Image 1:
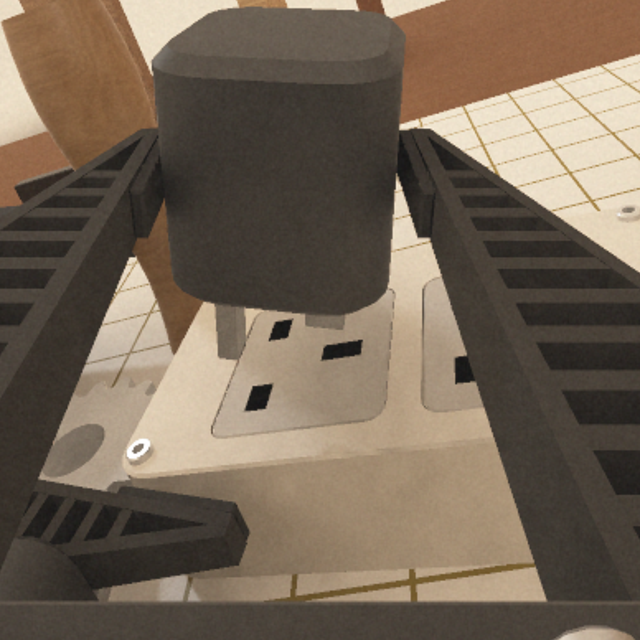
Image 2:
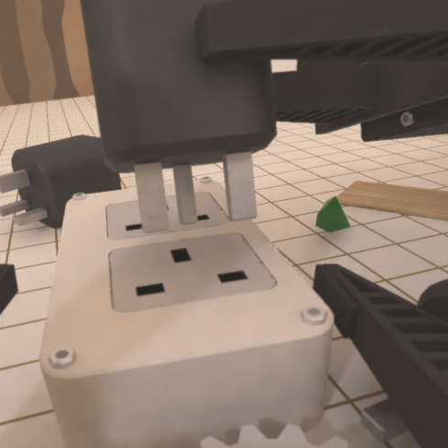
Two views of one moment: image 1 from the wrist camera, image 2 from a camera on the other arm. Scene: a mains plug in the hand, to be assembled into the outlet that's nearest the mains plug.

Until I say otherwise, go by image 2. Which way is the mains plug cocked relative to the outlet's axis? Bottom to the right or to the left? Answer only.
Right

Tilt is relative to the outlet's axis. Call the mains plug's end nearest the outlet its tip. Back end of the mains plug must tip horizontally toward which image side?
Right

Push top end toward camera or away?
toward

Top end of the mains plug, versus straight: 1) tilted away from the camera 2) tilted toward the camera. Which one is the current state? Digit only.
1

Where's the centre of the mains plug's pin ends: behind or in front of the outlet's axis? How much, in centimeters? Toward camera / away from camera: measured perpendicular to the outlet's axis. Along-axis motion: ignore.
Behind, 0.08 cm

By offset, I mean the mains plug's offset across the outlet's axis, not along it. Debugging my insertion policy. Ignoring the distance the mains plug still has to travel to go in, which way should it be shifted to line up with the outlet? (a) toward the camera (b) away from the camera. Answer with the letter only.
a
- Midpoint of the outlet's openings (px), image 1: (309, 355)
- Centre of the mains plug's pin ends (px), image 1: (290, 319)
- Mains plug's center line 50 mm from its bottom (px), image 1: (288, 94)
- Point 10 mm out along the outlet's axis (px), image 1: (295, 318)
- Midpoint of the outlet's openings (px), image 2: (185, 266)
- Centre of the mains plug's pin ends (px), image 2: (193, 224)
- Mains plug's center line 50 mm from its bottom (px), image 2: (169, 24)
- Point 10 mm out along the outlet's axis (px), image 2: (182, 234)
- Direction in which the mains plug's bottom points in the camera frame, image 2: [0.12, 0.98, 0.17]
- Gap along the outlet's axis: 1.22 cm
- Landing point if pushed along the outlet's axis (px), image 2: (195, 264)
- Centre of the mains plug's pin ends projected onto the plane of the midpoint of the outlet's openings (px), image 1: (308, 364)
